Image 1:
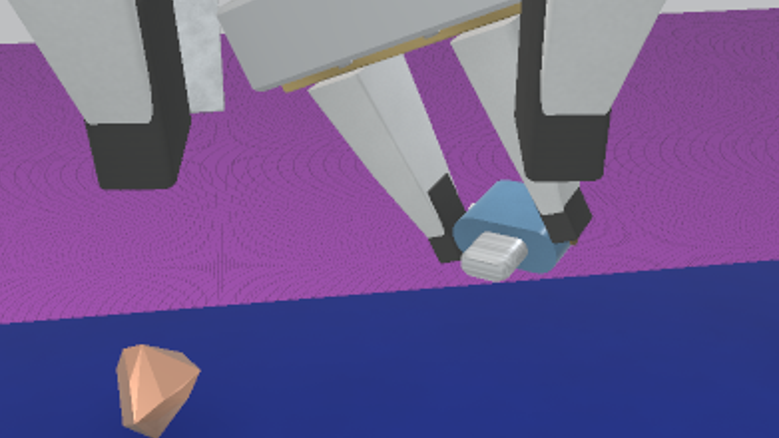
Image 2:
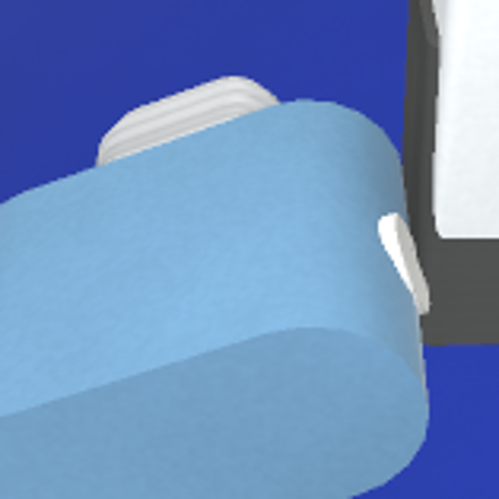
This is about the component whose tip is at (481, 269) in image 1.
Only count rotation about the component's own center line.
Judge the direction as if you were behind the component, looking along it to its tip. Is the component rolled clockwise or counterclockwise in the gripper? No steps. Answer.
Counterclockwise

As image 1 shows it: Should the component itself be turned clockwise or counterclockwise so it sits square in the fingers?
Counterclockwise

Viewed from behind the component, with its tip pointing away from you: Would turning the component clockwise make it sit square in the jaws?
Yes

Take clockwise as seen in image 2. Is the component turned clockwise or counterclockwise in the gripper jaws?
Counterclockwise
